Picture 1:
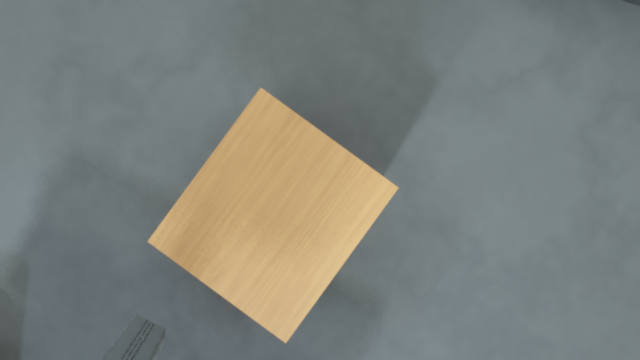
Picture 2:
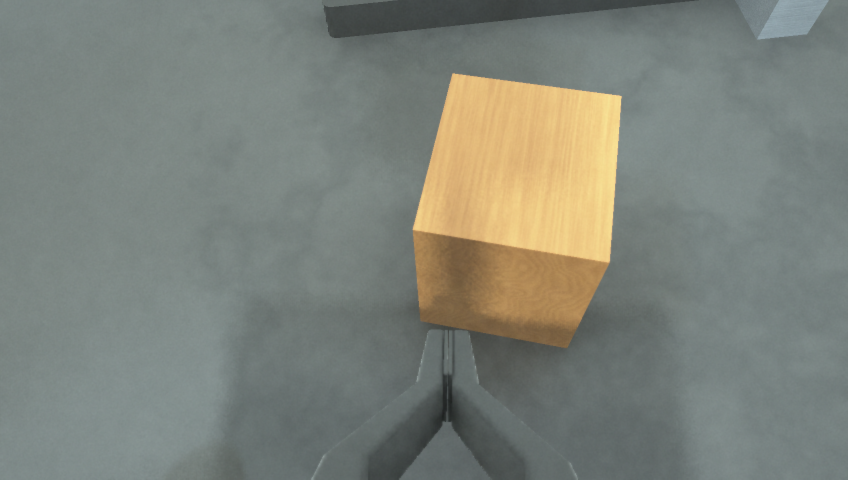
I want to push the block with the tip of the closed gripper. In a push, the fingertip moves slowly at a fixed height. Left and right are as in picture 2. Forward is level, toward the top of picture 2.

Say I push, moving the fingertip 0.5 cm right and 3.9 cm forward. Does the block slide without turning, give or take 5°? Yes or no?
No

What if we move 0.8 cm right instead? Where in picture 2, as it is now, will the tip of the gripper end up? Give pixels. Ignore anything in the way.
(478, 352)

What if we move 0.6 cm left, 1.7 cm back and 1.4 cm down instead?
(429, 425)

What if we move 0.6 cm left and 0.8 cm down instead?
(428, 362)
